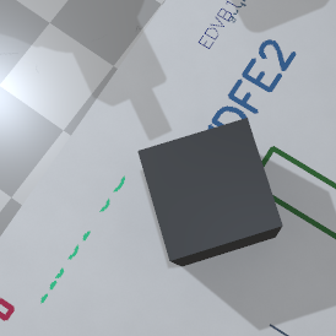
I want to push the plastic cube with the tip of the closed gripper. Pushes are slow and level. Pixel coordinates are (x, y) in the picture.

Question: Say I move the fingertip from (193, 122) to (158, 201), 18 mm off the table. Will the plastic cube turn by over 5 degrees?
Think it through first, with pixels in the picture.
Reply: In the picture, it goes mostly down.
The center of mass is at (212, 197).
The push's line passes left of the center of mass.
Pushing down, left of the center of mass, turns it counterclockwise.
Answer: Yes.
